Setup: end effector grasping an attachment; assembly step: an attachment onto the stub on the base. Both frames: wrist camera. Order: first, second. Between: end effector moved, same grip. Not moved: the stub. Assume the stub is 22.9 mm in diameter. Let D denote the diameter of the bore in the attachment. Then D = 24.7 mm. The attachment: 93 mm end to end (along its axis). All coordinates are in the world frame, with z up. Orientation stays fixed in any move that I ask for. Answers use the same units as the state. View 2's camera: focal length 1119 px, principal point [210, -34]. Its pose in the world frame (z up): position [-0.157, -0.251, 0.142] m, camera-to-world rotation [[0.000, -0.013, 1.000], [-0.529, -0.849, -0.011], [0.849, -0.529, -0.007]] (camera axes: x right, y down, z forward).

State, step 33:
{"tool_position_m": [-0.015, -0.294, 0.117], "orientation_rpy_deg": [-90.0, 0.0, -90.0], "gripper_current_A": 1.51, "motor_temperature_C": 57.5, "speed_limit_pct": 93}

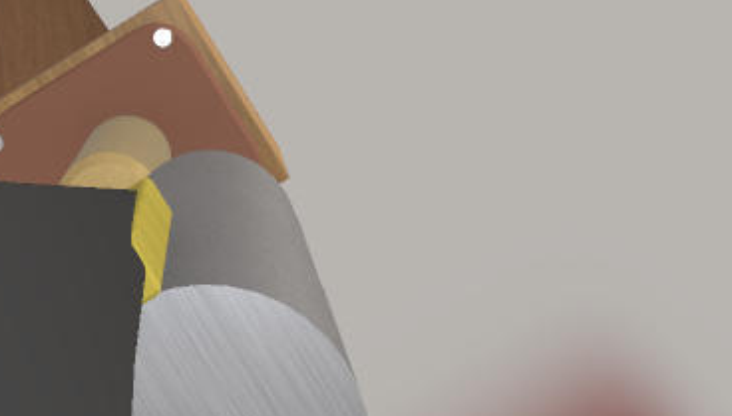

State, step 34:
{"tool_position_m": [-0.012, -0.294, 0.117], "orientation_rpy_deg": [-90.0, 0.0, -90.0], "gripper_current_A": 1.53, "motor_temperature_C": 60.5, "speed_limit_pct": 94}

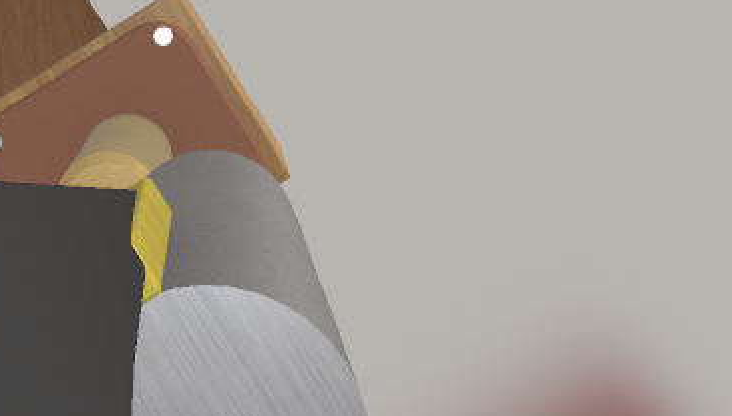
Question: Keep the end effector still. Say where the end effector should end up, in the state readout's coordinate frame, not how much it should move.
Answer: [-0.012, -0.294, 0.117]

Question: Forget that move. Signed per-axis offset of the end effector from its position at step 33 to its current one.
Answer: [0.003, 0.000, 0.000]
